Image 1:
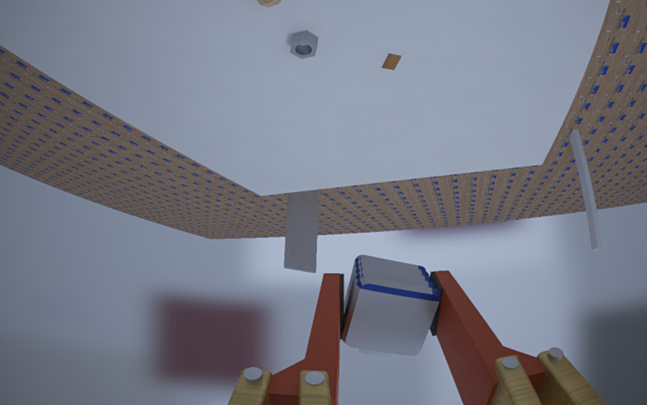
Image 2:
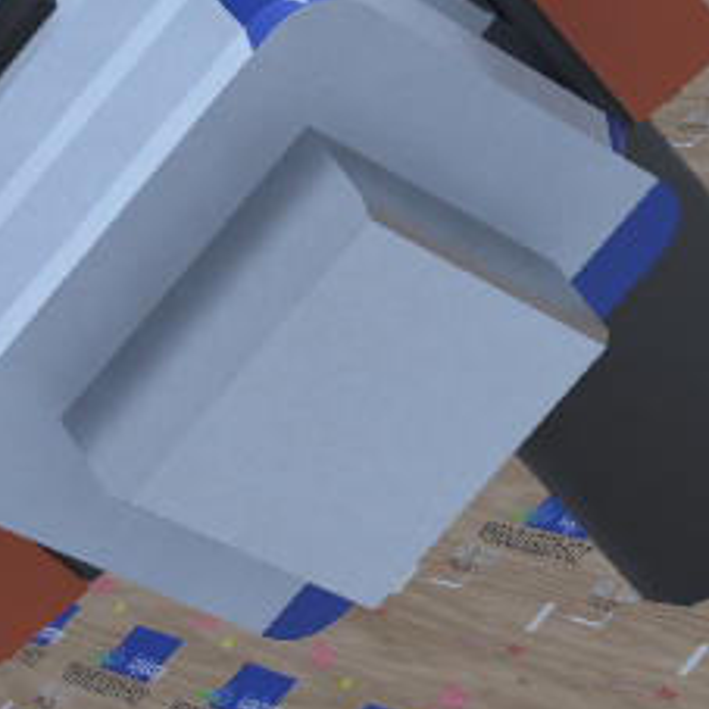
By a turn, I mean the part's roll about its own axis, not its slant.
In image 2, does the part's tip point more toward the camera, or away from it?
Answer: toward
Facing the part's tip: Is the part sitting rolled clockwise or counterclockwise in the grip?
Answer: counterclockwise
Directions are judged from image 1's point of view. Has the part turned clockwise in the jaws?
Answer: yes
